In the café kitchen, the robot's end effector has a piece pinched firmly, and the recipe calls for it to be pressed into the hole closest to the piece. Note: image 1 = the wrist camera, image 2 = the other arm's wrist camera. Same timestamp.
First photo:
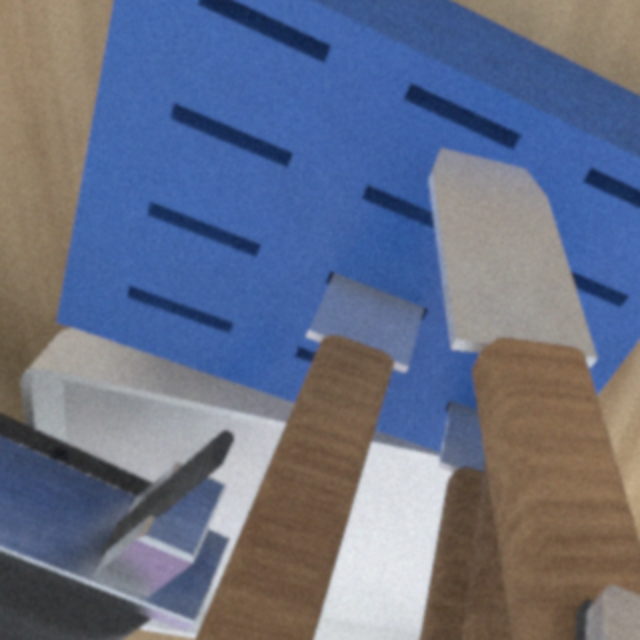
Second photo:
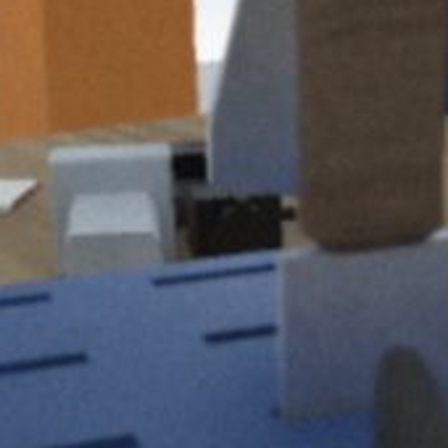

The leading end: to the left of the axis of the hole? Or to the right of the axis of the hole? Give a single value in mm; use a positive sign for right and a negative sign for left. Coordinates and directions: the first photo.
5.3
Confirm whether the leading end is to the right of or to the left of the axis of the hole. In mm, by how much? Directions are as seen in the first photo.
right, 5.3 mm
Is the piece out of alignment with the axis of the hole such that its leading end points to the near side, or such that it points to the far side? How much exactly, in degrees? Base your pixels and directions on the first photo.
near side, 4°
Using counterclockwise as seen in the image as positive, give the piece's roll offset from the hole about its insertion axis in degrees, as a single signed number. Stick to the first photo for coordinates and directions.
3
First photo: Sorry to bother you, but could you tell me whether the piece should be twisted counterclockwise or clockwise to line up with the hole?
Clockwise
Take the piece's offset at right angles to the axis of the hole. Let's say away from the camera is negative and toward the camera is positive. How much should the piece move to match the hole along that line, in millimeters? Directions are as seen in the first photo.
+1.1 mm
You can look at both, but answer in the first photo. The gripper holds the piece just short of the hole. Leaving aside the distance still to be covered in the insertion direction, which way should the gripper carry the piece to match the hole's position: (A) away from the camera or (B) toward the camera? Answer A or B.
B
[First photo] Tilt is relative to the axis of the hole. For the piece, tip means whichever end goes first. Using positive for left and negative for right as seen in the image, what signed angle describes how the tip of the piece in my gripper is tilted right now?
15°
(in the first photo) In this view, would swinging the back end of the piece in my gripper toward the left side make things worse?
No
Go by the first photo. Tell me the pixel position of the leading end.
[483, 160]
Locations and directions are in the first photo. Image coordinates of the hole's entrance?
[463, 117]
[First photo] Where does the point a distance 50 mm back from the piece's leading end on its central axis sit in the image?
[535, 390]
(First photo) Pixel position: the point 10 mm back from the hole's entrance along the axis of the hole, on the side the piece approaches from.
[456, 141]
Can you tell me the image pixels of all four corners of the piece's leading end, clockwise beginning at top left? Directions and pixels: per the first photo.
[441, 147], [525, 168], [523, 172], [439, 152]
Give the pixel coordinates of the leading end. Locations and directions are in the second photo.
[258, 191]
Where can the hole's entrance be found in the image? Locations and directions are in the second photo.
[225, 273]
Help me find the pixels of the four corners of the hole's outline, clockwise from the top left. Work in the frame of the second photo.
[148, 279], [290, 261], [300, 268], [155, 287]
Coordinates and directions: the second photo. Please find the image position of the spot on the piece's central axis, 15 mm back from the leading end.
[283, 91]
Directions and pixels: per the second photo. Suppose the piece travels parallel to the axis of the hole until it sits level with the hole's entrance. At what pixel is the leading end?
[260, 269]
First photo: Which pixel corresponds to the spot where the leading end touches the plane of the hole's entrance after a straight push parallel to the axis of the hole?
[490, 130]
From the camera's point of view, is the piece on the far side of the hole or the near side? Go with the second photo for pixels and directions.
The far side
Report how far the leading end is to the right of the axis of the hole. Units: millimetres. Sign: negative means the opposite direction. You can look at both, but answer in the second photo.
5.2
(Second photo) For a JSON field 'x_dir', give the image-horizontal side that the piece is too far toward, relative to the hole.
right
